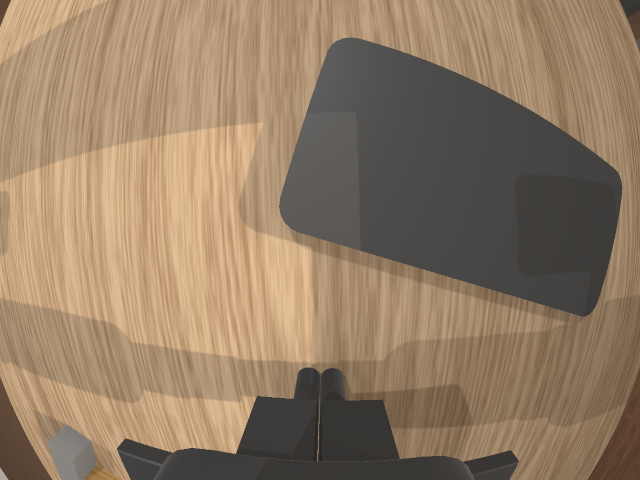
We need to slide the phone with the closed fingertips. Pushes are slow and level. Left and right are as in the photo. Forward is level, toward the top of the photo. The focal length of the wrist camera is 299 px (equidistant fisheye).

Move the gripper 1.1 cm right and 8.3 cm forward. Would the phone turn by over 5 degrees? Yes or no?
Yes
